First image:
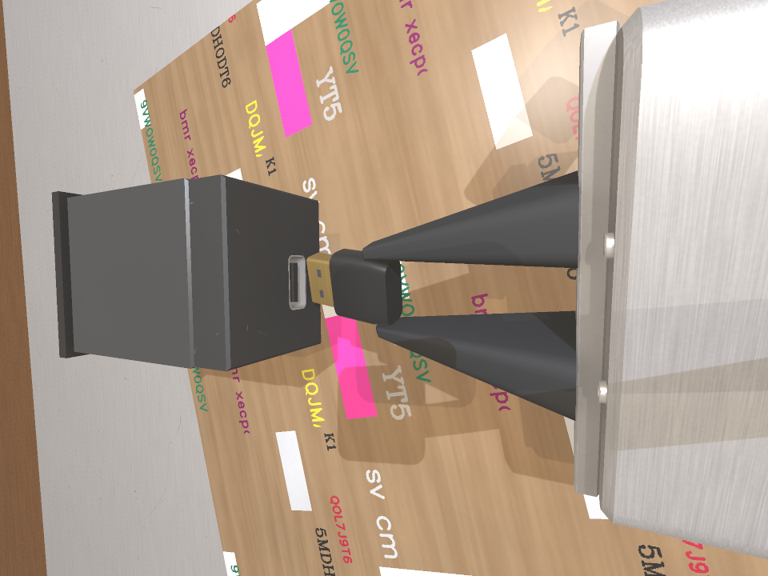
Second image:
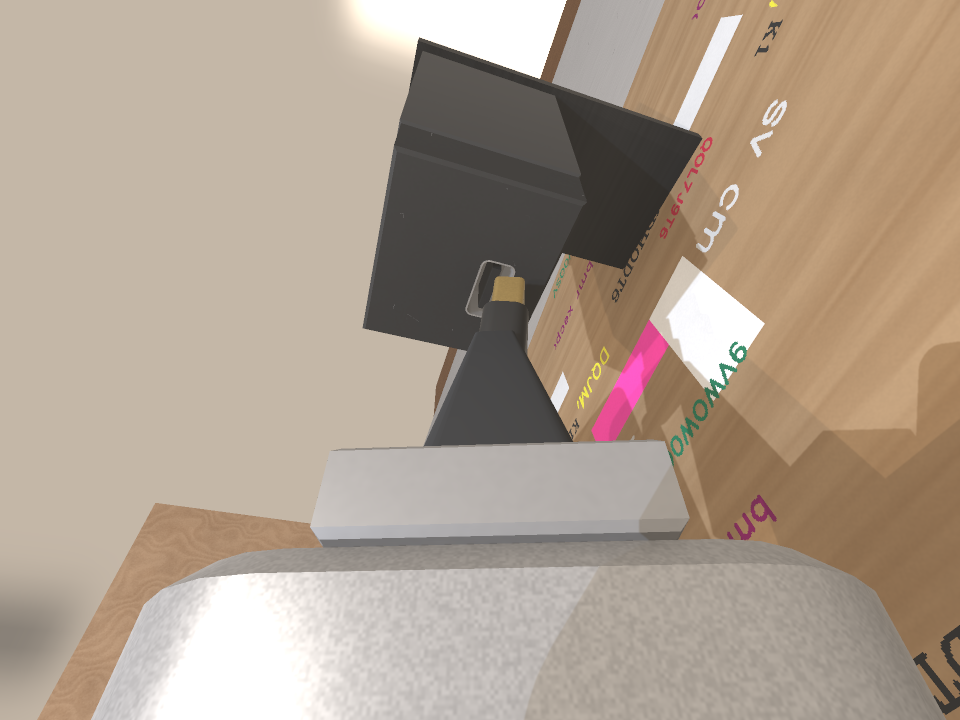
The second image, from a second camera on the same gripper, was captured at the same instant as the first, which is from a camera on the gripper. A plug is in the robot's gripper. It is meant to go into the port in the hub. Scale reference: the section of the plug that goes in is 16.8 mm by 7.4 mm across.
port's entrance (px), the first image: [297, 282]
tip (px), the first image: [315, 277]
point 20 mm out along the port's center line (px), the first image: [348, 282]
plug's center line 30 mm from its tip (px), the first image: [390, 292]
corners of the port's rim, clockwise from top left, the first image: [289, 256], [304, 256], [305, 306], [290, 309]
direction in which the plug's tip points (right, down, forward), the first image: [-0.85, -0.16, 0.50]
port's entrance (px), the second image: [489, 291]
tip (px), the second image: [510, 300]
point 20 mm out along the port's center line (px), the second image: [490, 343]
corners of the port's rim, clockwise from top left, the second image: [484, 260], [515, 268], [494, 319], [465, 312]
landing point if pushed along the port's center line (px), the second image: [509, 291]
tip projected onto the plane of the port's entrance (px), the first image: [306, 277]
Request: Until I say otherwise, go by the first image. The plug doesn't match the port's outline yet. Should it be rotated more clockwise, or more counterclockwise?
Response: It should be rotated more clockwise.
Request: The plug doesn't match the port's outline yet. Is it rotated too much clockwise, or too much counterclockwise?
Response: It's rotated too much counterclockwise.
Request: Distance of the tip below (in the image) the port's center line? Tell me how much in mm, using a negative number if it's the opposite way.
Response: -1.6
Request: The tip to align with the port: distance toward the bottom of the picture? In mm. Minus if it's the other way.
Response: 1.6
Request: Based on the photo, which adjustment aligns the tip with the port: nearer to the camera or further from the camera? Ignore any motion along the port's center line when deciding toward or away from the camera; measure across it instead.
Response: nearer
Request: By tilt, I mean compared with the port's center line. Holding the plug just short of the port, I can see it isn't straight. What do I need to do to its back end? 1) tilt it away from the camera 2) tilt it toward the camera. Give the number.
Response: 1
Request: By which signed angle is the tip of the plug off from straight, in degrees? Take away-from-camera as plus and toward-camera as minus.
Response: +4°
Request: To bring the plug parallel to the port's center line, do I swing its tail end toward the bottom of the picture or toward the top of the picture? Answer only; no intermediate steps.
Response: up
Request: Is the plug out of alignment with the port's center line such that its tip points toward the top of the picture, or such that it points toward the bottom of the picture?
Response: up
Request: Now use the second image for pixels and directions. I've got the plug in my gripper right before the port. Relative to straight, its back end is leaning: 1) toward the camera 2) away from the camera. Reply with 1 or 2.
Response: 2
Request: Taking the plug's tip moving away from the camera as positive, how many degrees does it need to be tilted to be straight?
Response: 7°
